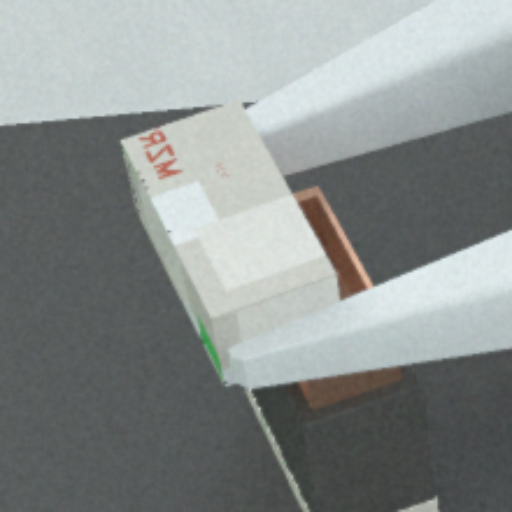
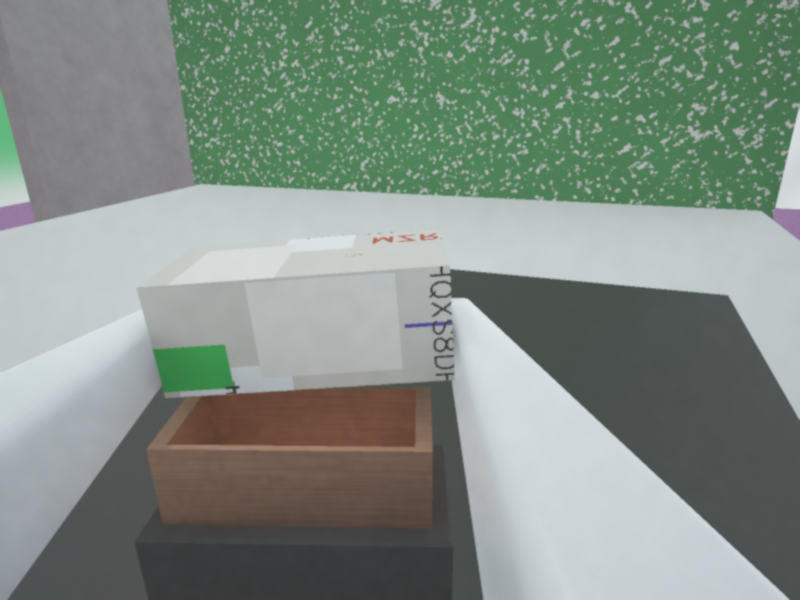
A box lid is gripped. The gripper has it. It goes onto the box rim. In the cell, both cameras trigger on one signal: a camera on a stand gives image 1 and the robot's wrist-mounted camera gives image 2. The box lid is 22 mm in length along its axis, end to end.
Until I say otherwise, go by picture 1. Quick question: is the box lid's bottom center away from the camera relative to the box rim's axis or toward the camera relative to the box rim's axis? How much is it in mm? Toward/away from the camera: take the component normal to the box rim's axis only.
toward, 2.5 mm
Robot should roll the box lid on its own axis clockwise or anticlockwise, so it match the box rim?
clockwise
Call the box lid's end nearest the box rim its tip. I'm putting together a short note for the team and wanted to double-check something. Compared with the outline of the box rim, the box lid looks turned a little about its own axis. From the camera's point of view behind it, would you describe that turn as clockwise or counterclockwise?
Counterclockwise
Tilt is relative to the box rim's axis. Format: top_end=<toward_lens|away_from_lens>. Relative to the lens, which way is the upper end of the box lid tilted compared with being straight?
top_end=toward_lens
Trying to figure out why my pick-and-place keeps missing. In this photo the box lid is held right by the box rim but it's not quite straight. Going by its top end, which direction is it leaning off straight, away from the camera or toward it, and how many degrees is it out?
Toward the camera, 3°
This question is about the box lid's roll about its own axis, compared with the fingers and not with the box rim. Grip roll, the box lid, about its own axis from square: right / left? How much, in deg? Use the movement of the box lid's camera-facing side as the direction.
0°
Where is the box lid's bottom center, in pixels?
[238, 277]
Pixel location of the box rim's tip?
[311, 270]
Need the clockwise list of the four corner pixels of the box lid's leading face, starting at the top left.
[136, 213], [251, 173], [345, 343], [225, 387]
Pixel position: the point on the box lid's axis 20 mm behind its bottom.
[227, 213]
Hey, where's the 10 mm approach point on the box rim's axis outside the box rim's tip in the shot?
[305, 237]
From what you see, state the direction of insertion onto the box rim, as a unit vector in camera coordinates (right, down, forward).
[0.04, 0.58, 0.82]
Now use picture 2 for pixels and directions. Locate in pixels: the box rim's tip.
[301, 415]
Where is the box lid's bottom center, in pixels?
[319, 357]
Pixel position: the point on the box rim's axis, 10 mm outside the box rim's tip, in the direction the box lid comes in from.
[296, 367]
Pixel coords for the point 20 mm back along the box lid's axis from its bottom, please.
[306, 266]
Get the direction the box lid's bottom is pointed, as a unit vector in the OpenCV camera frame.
[0.08, 0.93, 0.35]
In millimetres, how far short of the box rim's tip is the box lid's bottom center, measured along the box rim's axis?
3.9 mm
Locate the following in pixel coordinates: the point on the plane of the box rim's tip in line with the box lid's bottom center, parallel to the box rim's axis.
[320, 373]
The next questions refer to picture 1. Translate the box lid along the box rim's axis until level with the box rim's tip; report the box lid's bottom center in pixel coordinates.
[241, 289]
